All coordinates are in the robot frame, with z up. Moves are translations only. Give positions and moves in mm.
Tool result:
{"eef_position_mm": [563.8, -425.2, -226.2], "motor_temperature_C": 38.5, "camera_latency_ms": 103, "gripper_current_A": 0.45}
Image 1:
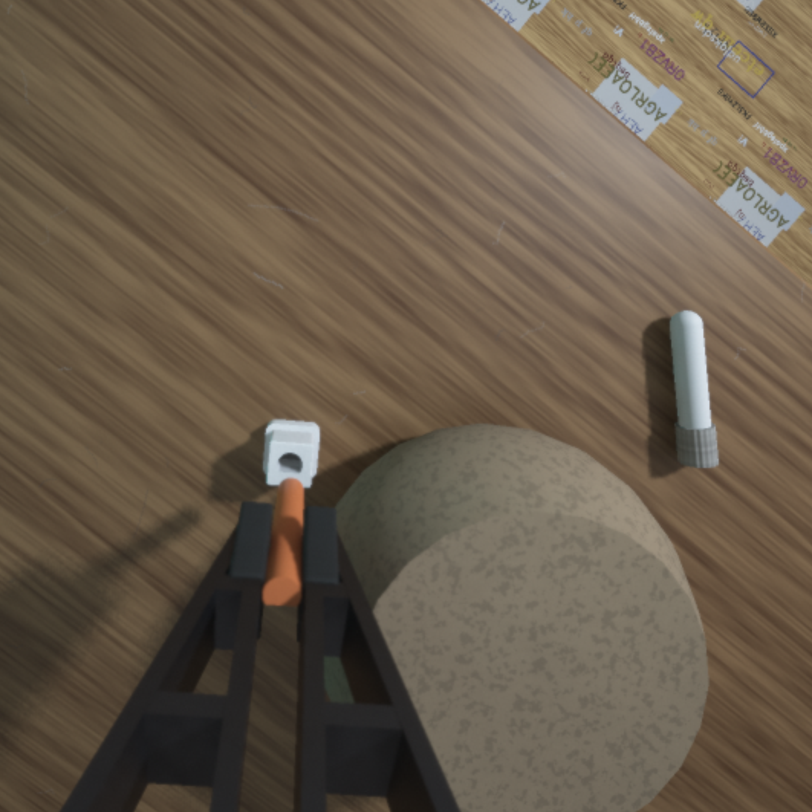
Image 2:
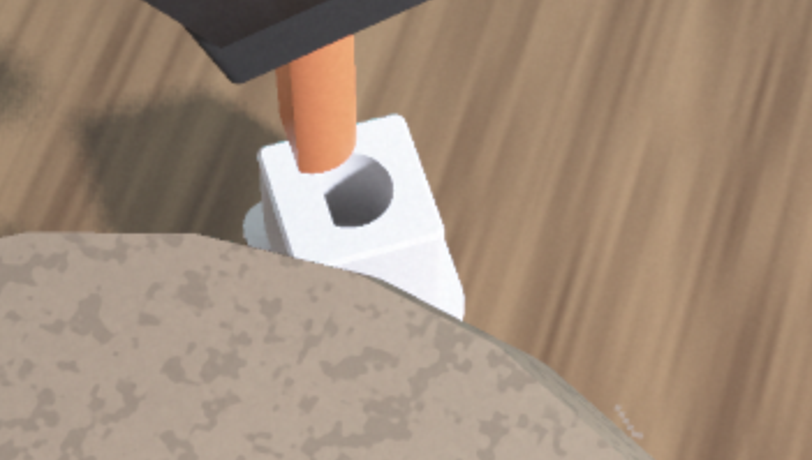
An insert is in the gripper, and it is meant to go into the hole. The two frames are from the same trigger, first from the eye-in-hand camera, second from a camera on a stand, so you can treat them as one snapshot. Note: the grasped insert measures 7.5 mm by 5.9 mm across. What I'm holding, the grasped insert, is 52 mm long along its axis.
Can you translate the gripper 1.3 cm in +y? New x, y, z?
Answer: [563.8, -412.2, -226.2]
